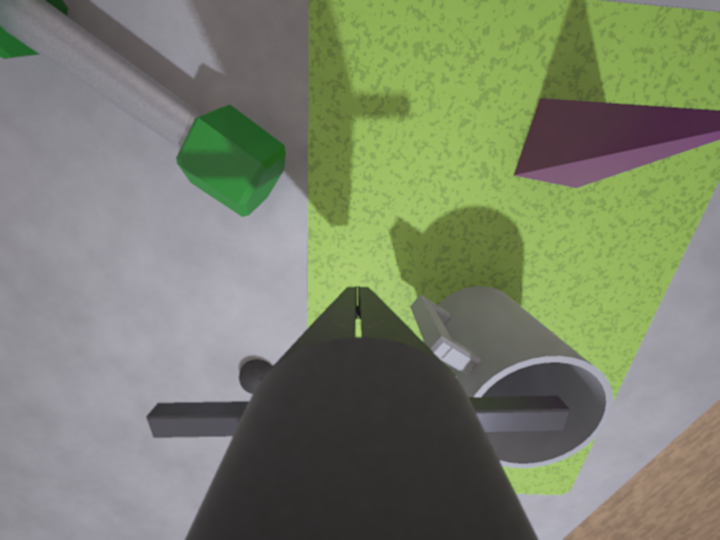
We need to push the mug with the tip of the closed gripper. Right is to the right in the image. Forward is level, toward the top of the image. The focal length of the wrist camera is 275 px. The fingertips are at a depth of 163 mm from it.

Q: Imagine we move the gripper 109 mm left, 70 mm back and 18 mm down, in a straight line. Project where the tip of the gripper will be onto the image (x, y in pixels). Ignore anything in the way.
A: (209, 372)

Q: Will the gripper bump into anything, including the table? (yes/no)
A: no

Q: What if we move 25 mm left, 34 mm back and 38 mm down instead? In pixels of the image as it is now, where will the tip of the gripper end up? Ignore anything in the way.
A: (324, 314)

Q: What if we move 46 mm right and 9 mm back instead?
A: (433, 307)

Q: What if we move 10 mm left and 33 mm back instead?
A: (341, 343)

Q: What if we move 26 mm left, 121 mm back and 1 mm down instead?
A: (323, 443)

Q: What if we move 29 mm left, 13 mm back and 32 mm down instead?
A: (317, 293)

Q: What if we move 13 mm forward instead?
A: (357, 274)

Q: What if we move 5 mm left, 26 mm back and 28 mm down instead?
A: (350, 311)

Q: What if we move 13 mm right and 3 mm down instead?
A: (380, 292)
